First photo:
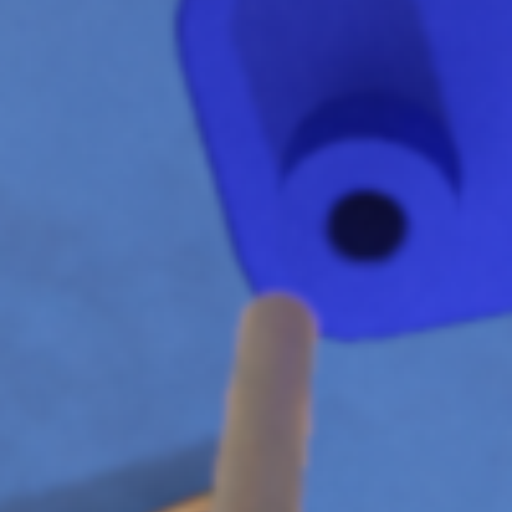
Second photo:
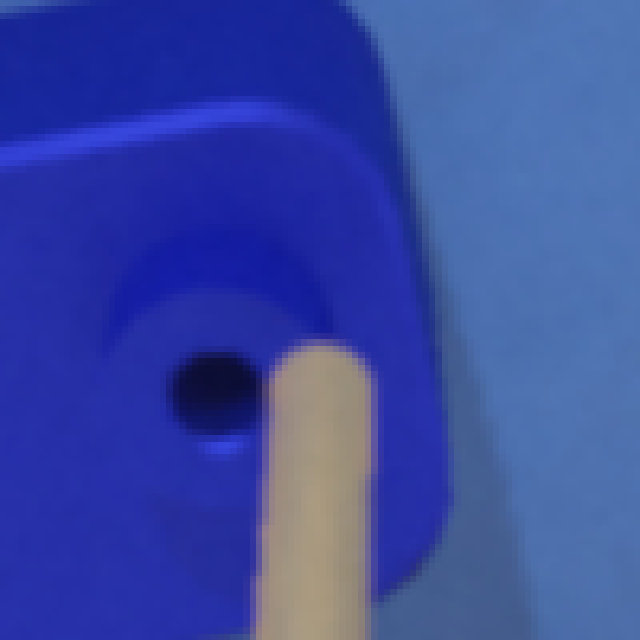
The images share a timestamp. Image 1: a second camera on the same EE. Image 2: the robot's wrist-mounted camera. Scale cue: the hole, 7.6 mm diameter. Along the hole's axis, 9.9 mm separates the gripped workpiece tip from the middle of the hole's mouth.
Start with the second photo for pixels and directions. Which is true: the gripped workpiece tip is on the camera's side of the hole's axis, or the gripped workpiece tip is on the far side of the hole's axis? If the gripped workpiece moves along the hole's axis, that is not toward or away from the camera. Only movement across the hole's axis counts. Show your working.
The second photo: tip at (321, 387), hole at (217, 399)
The first photo: tip at (278, 327), hole at (366, 228)
Let g be the gap along the axis, d the offset away from the second photo's camera, and s the offset to the right in the second photo
s ≈ 7.8 mm
In the second photo it looks -1.3 mm out along the axis: 0.42 g + 0.91 d - 0.03 s = -1.3
In the first photo it looks 9.8 mm out along the axis: 0.41 g - 0.91 d + 0.09 s = 9.8
Solving: g = 9.7 mm, d = -5.6 mm
Answer: camera's side

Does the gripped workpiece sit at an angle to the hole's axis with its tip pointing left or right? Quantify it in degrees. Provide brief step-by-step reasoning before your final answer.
Tip at (321, 387)
30 mm back along its center line: (313, 611)
If it were straight, that would be at (326, 578)
The difference has a component of 12.5 px left
At about 15.35 px/mm, that's 12.5 / 15.35 = 0.8 mm
Its tail end leans asin(0.8 / 30) = 2° that way, so its tip points right
Answer: 2 degrees right

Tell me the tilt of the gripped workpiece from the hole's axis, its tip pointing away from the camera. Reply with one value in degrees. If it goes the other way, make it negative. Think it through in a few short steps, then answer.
If it were straight, the gripped workpiece would be seen about 24° from end-on
It's seen about 29° from end-on
Its tail end leans 29 - 24 = 5° away from the camera, so its tip points towards the camera
Answer: -5

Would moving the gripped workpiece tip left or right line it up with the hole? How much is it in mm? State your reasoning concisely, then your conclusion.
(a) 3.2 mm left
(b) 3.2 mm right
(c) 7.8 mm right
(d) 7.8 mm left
Tip at (321, 387), hole at (217, 399)
Gap along the axis ≈ 9.9 mm
Pushed straight in, it lands at (320, 333)
Its miss has a component of 102.8 px right
Scale that way ≈ 13.19 px/mm
Offset = 102.8 / 13.19 = 7.8 mm
Answer: d
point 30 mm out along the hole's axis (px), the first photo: (352, 371)
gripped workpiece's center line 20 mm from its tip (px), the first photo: (268, 411)
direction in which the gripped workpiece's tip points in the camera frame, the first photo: [0.02, -0.35, 0.94]
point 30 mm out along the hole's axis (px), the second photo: (208, 583)
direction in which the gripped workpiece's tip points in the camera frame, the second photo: [-0.01, -0.50, 0.87]
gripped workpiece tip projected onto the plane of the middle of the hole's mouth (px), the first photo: (285, 282)

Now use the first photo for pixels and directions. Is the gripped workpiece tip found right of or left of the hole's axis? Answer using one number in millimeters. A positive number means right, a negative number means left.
-7.0

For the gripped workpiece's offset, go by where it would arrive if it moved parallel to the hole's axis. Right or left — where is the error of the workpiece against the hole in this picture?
Left

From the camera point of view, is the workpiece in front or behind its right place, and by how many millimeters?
Behind, 6.6 mm

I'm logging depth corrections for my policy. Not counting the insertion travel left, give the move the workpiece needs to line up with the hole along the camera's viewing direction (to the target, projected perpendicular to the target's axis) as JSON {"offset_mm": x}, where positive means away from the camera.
{"offset_mm": -6.6}
